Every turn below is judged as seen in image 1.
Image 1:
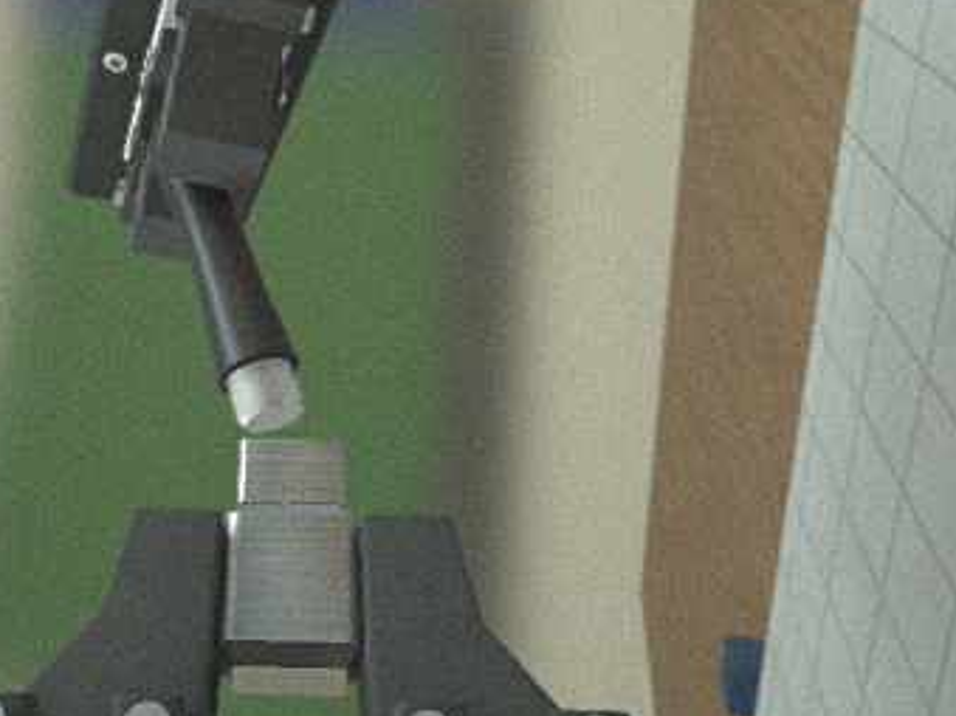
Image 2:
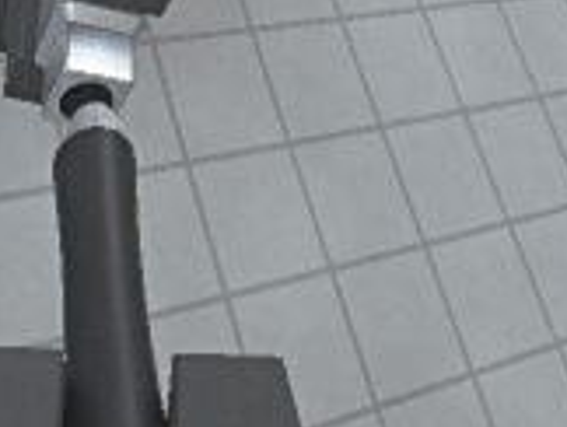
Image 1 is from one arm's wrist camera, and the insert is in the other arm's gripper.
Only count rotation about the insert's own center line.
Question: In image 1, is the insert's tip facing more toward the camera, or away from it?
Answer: Toward
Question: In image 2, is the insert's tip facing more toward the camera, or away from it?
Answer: Away
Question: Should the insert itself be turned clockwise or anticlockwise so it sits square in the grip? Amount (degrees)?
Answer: 15 deg clockwise
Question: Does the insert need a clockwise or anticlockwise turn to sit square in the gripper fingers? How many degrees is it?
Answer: 15 deg clockwise
